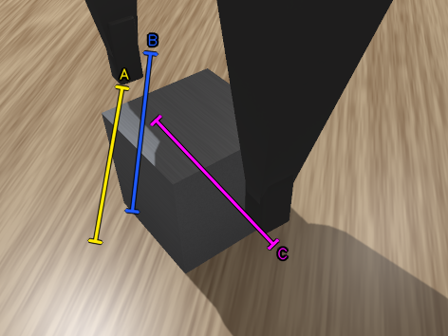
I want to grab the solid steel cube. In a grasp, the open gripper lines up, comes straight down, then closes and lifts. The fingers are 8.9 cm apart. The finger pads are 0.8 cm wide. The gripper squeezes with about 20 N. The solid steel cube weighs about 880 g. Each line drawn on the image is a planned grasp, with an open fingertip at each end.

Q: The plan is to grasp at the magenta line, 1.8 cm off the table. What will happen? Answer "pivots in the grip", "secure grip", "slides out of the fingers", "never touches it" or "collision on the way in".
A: secure grip
